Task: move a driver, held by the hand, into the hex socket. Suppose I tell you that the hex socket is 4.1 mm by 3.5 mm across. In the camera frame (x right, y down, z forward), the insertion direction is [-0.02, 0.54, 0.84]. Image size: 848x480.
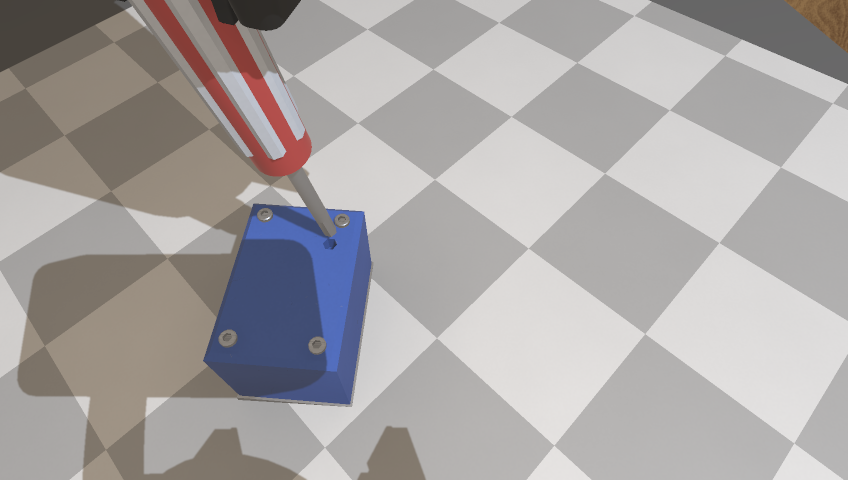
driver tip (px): (330, 231)
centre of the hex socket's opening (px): (329, 244)
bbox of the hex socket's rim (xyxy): [323, 238, 336, 249]
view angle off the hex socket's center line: 33.1°
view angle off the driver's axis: 27.6°
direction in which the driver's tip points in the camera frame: [0.07, 0.38, 0.92]
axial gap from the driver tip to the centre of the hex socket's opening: 0.29 cm
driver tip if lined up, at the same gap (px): (328, 238)
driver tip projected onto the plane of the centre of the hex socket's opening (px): (331, 237)
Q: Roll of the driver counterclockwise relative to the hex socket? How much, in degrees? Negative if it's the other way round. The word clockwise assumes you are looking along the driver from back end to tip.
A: -12.6
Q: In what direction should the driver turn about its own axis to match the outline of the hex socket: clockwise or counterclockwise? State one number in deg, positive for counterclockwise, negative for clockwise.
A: 12.6
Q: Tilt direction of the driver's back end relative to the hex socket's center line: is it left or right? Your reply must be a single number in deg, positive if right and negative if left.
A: -7.6
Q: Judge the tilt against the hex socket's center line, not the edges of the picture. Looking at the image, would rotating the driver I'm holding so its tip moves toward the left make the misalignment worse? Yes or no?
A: No
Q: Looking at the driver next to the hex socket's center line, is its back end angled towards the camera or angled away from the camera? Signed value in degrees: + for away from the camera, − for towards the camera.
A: -7.9
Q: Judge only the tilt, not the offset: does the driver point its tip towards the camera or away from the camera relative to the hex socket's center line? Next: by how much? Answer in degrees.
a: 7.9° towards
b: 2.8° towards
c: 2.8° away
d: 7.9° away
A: d
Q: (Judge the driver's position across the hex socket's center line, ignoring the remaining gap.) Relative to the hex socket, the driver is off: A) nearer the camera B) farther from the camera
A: B
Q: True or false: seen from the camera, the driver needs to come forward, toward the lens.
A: True
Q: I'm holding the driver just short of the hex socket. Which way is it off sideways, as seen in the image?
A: Right.
